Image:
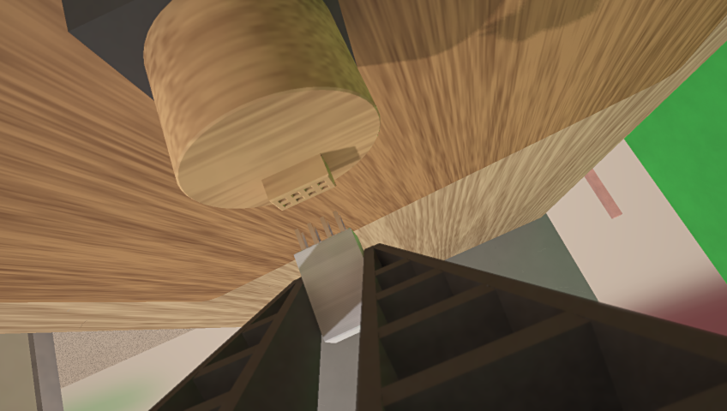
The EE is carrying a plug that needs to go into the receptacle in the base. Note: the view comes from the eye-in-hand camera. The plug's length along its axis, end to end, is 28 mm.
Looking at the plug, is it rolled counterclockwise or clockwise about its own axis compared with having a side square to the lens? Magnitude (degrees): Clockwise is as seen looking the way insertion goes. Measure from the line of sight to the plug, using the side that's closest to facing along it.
10° counterclockwise
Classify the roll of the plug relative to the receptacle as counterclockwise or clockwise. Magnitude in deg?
1° counterclockwise
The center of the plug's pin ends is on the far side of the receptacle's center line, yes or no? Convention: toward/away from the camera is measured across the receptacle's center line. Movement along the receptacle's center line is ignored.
yes
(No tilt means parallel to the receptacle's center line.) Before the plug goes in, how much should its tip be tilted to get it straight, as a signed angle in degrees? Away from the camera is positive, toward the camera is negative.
-5°
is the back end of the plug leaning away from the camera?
no
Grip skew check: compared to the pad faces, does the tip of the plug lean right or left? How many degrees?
2° left
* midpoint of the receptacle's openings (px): [304, 194]
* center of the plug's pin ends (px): [317, 222]
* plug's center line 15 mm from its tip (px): [339, 276]
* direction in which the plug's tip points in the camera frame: [-0.38, -0.84, 0.39]
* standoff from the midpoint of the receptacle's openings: 7.2 mm
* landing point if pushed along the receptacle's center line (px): [308, 198]
